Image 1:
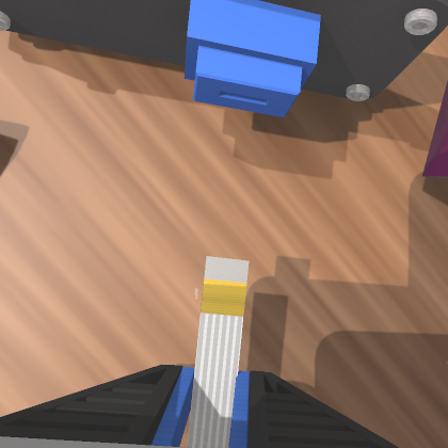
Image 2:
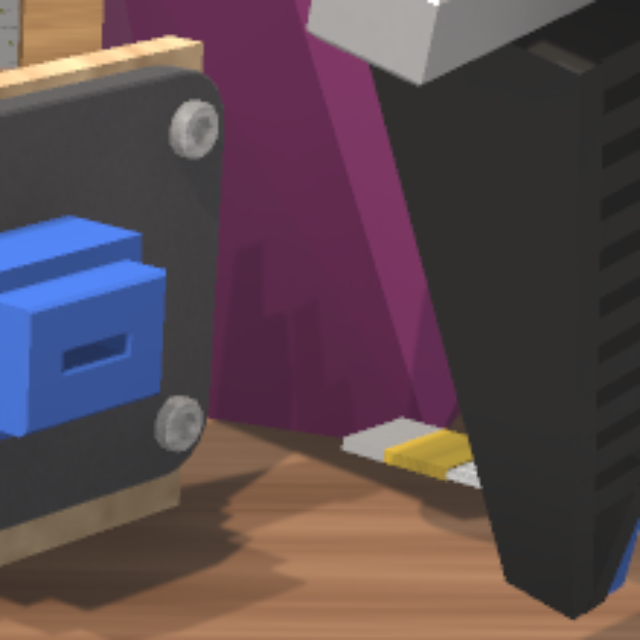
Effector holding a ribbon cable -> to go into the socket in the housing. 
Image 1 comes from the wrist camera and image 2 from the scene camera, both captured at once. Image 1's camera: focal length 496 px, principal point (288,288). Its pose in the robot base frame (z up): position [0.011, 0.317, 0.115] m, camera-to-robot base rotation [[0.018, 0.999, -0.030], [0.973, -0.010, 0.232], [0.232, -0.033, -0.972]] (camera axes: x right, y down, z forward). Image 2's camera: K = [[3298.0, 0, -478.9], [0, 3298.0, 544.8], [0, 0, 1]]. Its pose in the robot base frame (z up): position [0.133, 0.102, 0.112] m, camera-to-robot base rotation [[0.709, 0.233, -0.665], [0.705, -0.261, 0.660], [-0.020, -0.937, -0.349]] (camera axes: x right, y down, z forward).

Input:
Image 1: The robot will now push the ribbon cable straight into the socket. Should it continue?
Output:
Yes. It's lined up and straight, so slide it straight in.

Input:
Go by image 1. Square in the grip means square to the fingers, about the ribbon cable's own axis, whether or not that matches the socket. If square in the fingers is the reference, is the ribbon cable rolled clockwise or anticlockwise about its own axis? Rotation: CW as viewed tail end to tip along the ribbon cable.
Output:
Clockwise
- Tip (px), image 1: (227,258)
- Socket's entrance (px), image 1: (244,98)
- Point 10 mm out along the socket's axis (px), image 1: (238,152)
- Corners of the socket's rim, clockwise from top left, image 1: (221,92), (267,100), (265,104), (220,96)
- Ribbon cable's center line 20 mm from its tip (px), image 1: (216,371)
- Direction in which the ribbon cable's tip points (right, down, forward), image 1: [0.09, -0.99, 0.06]
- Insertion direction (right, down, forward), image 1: [0.09, -0.99, 0.06]
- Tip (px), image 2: (372,433)
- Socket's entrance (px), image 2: (97,353)
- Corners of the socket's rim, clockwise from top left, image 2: (64,353), (129,334), (128,353), (64,373)
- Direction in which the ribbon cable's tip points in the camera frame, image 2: [-0.63, -0.26, 0.74]
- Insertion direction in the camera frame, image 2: [-0.63, -0.26, 0.73]
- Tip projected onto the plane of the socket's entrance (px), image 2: (96,353)
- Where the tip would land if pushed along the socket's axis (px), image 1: (243,98)

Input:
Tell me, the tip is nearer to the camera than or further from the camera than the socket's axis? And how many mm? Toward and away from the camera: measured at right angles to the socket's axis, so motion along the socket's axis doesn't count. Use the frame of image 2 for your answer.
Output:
0.1 mm nearer

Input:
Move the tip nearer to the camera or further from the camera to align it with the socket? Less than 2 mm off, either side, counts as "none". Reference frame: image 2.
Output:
none
